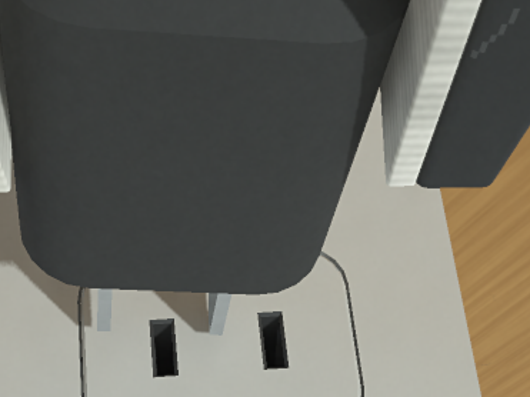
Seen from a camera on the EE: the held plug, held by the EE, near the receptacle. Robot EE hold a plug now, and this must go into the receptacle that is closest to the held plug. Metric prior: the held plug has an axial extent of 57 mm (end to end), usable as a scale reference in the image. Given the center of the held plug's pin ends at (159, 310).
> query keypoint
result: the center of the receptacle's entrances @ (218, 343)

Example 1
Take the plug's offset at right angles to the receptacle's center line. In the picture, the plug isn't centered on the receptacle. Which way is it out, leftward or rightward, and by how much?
Leftward, 7 mm

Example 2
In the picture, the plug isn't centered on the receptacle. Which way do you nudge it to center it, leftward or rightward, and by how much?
Rightward, 7 mm

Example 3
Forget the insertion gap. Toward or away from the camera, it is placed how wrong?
Too far away from the camera

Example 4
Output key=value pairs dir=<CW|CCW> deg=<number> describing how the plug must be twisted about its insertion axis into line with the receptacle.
dir=CCW deg=3

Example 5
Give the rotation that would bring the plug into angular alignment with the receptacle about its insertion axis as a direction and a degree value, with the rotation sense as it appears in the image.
anticlockwise 3 deg

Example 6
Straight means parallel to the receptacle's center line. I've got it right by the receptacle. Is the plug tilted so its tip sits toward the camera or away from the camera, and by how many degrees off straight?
Tip away from the camera, 4°

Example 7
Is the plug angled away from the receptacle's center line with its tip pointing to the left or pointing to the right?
left

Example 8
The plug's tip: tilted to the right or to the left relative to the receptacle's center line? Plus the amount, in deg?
left, 6 degrees

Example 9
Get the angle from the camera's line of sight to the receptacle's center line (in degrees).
31 degrees

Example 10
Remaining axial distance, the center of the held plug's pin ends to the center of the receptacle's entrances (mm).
2 mm

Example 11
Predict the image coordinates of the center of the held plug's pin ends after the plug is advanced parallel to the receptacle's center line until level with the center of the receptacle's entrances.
(160, 321)

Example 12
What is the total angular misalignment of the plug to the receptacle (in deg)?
7 degrees
